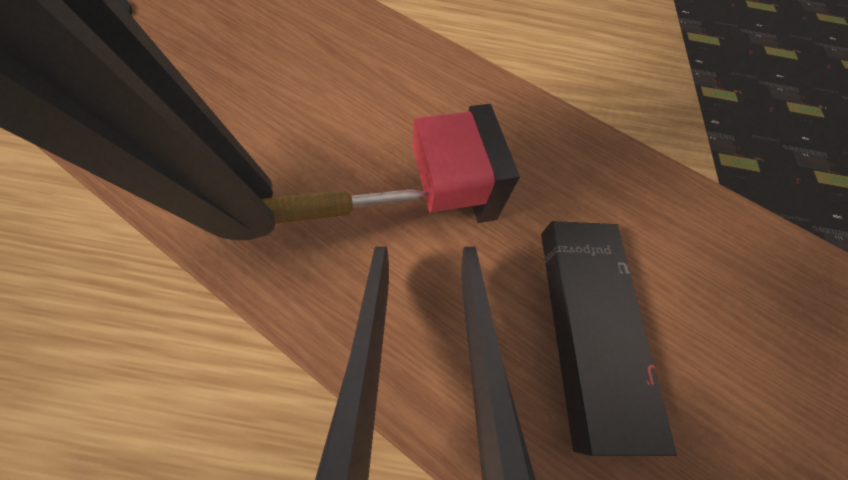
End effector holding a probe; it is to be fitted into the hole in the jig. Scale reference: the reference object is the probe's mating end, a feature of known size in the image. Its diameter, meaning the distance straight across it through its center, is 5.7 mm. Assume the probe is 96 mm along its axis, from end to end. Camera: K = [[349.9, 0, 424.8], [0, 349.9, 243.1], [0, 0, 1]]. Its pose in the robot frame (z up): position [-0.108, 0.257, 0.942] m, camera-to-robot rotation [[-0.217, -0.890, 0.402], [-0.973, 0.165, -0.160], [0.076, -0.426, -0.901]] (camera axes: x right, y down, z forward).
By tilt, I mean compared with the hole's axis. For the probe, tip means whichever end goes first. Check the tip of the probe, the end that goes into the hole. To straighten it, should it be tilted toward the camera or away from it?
Toward the camera

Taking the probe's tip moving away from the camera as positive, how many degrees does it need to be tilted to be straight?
-4°

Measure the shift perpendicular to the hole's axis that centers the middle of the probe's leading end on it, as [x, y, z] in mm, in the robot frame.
[5.3, 0.0, 1.6]

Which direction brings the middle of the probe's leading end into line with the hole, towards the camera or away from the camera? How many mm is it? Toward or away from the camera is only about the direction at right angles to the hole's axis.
Unclear from this view: somewhere between 7.0 mm towards and 4.0 mm away. A closer look or another angle would help.

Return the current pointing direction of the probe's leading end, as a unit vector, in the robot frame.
[0.01, -1.00, -0.08]

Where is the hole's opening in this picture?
(427, 182)

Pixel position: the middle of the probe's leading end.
(429, 193)

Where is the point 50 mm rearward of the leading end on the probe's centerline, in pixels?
(317, 205)

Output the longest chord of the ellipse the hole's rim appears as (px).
13 px

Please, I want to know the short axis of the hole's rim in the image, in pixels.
2 px

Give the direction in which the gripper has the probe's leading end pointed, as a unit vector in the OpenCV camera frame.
[0.96, -0.14, 0.23]

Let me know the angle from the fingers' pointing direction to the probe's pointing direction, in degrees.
73°

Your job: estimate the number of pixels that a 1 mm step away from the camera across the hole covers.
0.4

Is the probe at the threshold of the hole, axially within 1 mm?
Yes

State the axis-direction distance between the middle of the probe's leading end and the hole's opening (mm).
0.2 mm

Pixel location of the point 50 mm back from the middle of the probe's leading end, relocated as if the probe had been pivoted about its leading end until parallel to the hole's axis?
(319, 209)

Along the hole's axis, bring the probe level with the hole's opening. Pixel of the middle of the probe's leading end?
(429, 193)

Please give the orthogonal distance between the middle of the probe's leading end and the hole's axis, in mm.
5.5 mm
